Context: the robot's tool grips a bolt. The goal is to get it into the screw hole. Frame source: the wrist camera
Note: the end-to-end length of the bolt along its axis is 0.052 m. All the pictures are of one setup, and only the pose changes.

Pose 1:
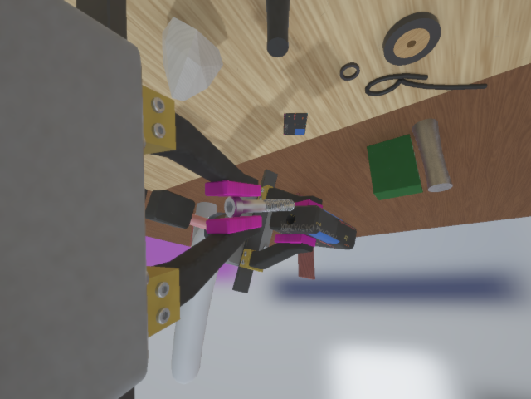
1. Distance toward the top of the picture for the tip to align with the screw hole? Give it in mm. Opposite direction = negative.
-9.0
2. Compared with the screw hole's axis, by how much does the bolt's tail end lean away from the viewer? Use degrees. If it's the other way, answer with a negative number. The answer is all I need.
-9
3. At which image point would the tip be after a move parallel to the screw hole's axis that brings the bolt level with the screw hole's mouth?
(294, 207)
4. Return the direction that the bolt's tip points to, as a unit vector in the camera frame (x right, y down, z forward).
[0.74, -0.01, 0.68]

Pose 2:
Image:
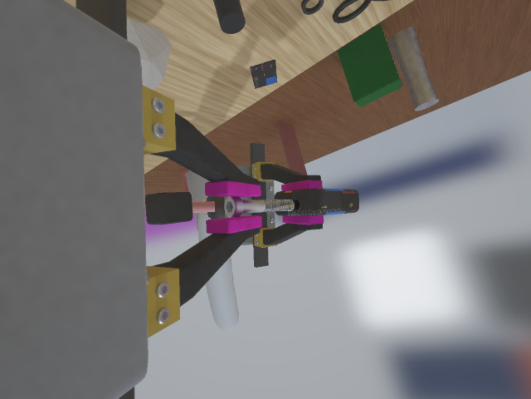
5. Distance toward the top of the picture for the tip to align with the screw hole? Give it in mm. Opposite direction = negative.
0.0
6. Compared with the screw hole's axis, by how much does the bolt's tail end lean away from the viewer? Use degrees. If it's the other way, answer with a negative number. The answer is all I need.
0
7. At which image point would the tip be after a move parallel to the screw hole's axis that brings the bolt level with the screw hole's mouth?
(295, 204)
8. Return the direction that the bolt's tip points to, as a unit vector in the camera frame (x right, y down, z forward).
[0.74, -0.01, 0.68]

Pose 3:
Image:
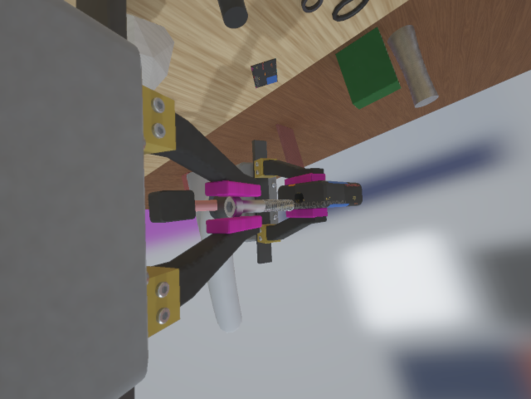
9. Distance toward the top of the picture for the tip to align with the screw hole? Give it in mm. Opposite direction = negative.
5.0
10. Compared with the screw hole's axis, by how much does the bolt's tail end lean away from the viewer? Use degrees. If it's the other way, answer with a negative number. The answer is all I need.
0
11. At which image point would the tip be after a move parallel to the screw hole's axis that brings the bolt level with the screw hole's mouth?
(297, 204)
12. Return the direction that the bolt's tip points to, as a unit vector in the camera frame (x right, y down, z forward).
[0.74, -0.01, 0.68]

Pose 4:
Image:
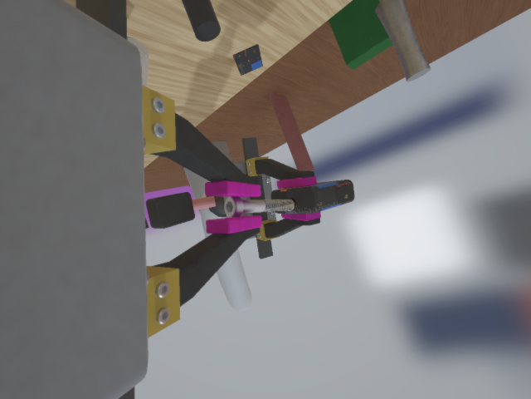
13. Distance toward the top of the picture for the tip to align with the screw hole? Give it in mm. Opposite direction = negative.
1.1
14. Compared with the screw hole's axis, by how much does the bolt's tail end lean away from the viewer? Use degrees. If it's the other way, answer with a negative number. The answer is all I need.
-2
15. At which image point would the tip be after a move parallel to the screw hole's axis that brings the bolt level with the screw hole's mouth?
(296, 203)
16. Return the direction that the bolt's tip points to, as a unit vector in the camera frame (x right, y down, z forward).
[0.74, -0.01, 0.68]

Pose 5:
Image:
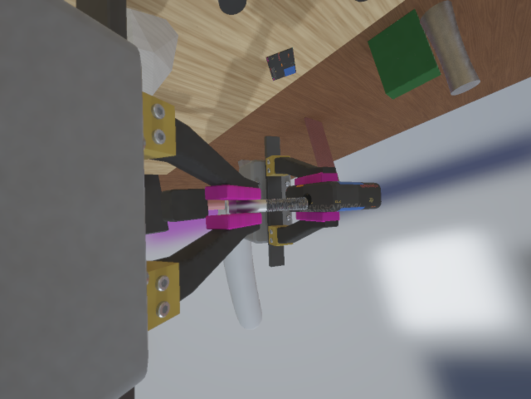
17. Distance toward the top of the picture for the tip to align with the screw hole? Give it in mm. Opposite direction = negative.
2.3
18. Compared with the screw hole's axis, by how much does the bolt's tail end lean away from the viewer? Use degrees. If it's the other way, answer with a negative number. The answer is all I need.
20
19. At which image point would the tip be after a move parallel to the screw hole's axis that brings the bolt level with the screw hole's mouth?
(307, 203)
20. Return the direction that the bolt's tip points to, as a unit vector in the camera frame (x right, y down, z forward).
[0.96, -0.04, 0.28]

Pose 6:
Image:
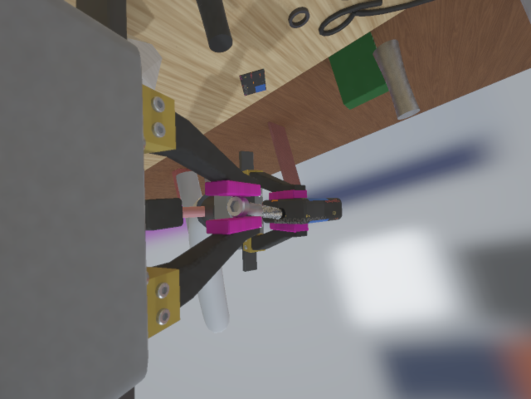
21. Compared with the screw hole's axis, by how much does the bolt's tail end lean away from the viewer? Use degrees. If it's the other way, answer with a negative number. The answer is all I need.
-16
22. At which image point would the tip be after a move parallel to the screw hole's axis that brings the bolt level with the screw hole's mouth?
(283, 213)
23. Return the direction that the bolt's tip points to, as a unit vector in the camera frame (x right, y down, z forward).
[0.50, 0.12, 0.86]

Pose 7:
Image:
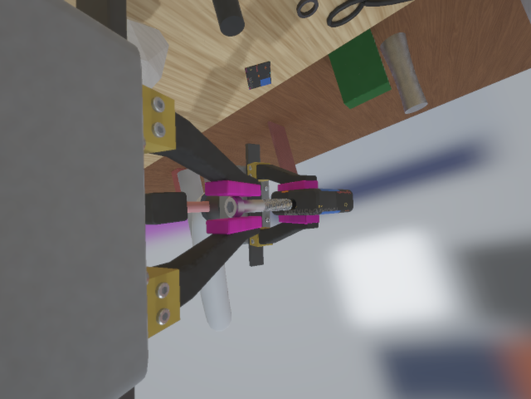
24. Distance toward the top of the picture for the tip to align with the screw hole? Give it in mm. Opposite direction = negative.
-0.1
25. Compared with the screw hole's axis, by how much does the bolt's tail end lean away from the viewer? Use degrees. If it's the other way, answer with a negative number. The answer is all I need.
-1
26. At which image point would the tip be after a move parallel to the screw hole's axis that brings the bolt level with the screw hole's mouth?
(293, 204)
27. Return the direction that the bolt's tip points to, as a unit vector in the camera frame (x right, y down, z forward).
[0.70, -0.02, 0.72]

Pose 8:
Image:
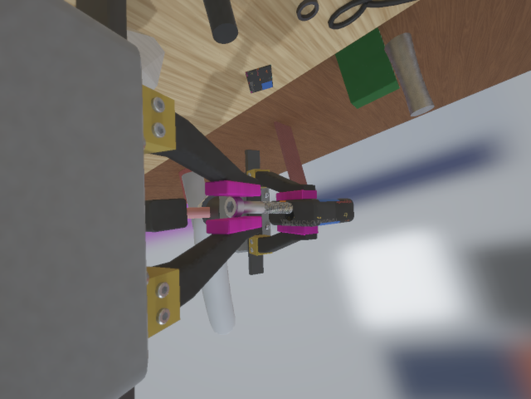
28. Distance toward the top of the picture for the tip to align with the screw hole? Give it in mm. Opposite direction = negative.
-4.9
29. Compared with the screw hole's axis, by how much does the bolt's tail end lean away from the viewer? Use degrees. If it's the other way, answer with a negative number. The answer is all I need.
-2
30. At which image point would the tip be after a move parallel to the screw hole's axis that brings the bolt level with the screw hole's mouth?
(289, 208)
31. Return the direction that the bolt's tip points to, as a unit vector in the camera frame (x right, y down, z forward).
[0.71, 0.04, 0.71]
